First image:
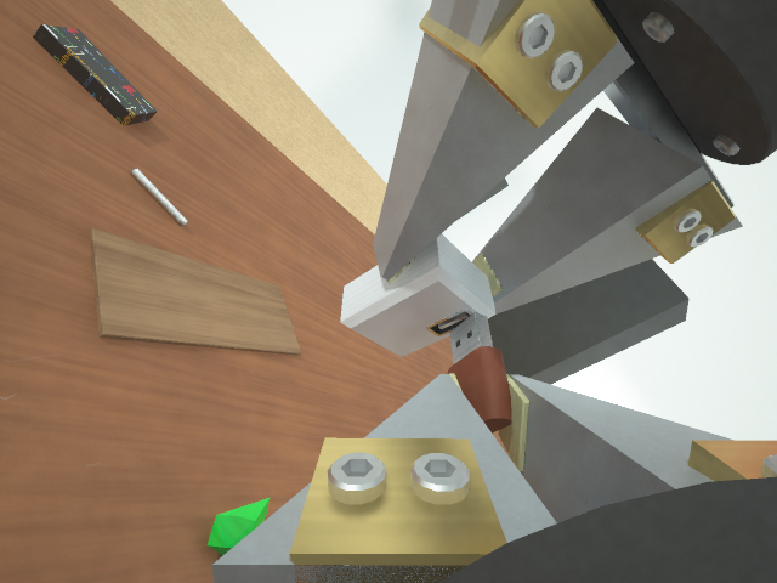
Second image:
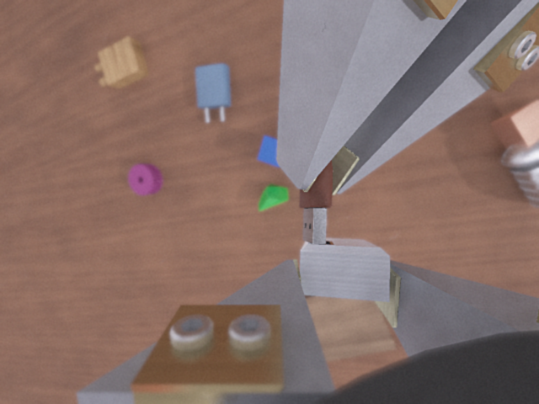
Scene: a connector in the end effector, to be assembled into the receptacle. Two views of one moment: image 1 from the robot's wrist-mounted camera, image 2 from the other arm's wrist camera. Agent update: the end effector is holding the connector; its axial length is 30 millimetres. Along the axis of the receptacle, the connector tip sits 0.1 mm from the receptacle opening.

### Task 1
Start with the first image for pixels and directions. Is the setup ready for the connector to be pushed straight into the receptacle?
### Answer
Not yet. Turn the connector 20 degrees clockwise, as seen from its back end. Move the connector 4 mm left and 1 mm toward the camera. Then slide it straight in.
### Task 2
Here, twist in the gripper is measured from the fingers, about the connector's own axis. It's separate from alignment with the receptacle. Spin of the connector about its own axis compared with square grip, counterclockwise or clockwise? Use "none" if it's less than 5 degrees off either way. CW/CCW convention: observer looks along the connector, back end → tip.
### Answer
clockwise
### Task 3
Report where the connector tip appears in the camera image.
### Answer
(467, 324)
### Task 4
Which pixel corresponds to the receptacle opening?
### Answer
(451, 323)
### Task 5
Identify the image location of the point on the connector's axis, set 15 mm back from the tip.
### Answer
(474, 371)
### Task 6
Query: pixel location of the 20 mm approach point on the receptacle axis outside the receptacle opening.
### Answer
(459, 388)
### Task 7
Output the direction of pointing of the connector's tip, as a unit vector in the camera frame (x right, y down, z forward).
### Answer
[0.00, -0.78, 0.62]
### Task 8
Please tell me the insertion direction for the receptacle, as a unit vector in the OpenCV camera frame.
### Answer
[0.00, -0.78, 0.62]
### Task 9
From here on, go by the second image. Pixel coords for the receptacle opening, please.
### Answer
(322, 242)
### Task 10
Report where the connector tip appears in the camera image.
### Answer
(313, 242)
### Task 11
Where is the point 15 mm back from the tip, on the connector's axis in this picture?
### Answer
(314, 199)
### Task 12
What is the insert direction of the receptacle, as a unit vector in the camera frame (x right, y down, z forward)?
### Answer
[-0.03, 1.00, -0.04]
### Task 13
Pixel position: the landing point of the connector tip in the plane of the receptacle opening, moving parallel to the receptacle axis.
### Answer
(313, 242)
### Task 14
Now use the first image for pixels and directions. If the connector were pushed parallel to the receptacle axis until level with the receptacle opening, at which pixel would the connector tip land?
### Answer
(467, 323)
